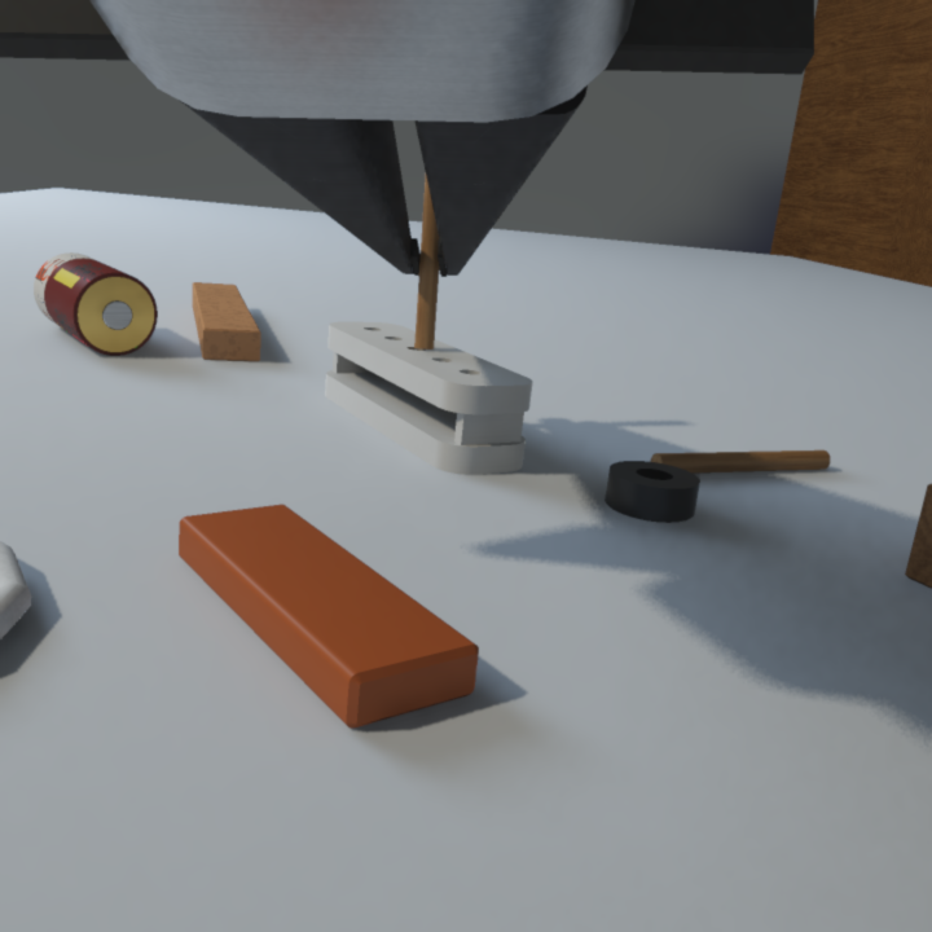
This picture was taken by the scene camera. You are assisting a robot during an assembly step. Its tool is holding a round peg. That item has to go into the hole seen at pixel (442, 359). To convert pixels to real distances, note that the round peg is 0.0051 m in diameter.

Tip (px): (424, 348)
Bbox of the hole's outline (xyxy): [431, 357, 453, 362]
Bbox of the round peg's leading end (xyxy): [414, 347, 433, 349]
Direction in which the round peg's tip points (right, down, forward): [-0.07, 0.98, 0.21]

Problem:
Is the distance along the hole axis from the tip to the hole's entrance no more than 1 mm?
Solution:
Yes
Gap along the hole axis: 0 mm
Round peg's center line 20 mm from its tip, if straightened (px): (431, 270)
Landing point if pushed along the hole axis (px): (424, 349)

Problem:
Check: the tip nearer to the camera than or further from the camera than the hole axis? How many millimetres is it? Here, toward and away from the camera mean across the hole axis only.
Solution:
12 mm further

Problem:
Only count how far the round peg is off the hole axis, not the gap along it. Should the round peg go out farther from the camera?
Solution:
No

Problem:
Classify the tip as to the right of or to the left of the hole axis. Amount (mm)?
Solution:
5 mm left

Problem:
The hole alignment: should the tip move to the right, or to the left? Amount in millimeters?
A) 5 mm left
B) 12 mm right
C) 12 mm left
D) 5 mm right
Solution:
D

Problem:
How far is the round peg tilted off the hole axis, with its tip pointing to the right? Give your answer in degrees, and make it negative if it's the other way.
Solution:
1

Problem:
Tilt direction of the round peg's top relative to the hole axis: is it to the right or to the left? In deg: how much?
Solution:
1 deg left

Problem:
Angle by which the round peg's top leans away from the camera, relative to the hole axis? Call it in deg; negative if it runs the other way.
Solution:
5
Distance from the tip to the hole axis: 13 mm
